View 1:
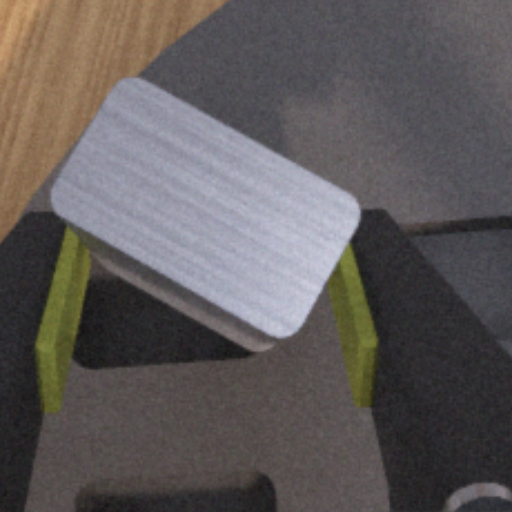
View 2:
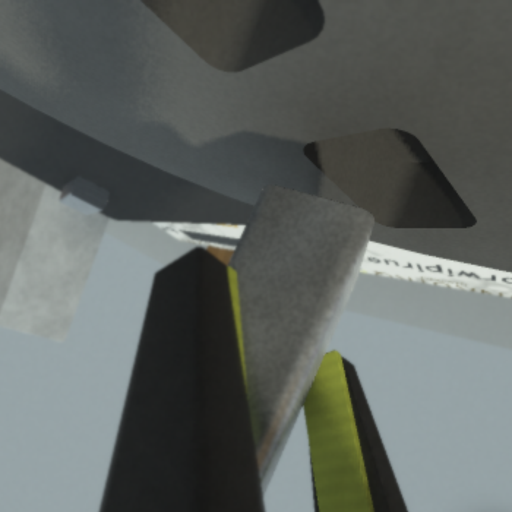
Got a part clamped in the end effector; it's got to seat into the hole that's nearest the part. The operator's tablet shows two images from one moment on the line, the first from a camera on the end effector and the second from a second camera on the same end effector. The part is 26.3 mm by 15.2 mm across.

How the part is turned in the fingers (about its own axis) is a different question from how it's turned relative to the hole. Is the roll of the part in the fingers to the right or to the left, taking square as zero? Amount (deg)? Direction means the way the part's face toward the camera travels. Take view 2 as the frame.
30° right
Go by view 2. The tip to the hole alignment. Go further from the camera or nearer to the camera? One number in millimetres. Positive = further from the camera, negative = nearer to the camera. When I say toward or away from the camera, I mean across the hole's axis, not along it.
3.8
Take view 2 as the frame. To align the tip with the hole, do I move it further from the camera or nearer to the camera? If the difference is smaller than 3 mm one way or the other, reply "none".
further
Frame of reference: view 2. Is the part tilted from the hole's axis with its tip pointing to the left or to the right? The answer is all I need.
right
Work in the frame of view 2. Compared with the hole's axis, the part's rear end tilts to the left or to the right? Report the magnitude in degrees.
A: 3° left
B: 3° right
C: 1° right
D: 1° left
A
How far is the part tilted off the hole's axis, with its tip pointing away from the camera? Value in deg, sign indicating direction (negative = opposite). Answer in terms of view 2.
6
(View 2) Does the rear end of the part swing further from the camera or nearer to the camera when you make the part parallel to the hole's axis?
further
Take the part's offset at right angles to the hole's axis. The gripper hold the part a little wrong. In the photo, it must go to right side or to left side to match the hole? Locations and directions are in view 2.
Right side
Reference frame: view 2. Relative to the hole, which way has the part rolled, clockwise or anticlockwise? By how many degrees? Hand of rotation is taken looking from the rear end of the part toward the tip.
33° clockwise
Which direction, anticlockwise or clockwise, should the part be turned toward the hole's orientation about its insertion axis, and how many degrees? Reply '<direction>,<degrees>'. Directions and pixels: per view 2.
anticlockwise,33
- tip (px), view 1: (206, 261)
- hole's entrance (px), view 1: (163, 303)
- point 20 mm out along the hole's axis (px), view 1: (139, 288)
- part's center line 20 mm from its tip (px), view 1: (206, 240)
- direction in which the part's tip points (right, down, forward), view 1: [-0.03, 0.15, 0.99]
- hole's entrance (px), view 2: (391, 188)
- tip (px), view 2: (315, 240)
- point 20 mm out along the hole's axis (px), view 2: (346, 306)
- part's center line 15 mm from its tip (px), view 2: (276, 328)
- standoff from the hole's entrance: 12.4 mm
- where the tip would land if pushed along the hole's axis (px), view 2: (343, 164)
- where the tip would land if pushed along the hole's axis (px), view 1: (215, 272)
